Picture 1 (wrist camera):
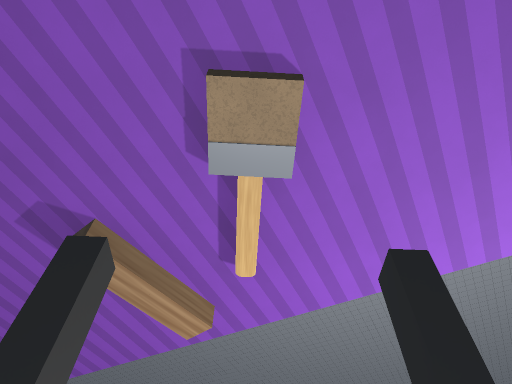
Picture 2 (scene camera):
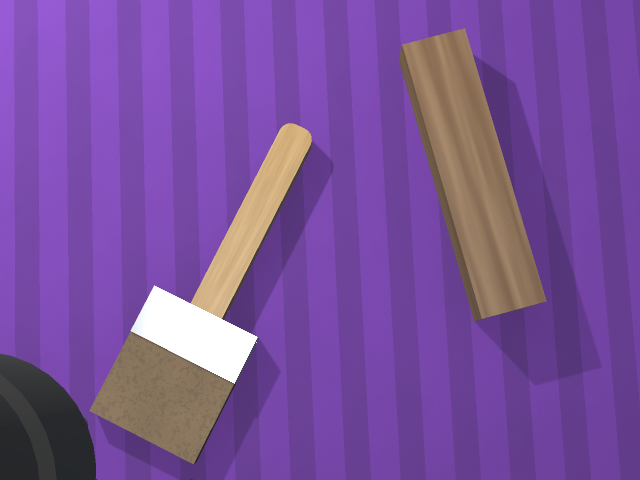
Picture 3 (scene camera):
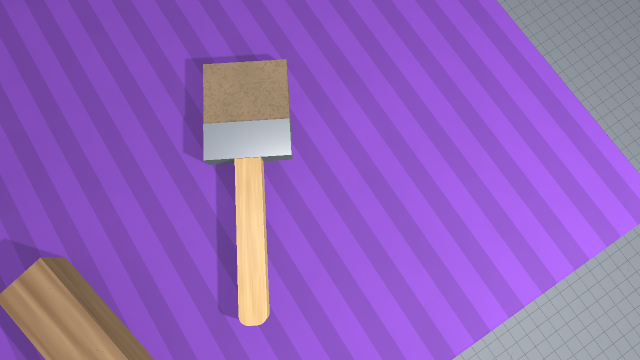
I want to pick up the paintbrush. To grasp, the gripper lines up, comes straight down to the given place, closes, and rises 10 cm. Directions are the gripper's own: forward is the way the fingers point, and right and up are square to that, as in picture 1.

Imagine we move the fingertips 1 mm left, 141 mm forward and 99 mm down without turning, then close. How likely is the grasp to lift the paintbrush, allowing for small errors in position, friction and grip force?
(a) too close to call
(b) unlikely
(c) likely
a
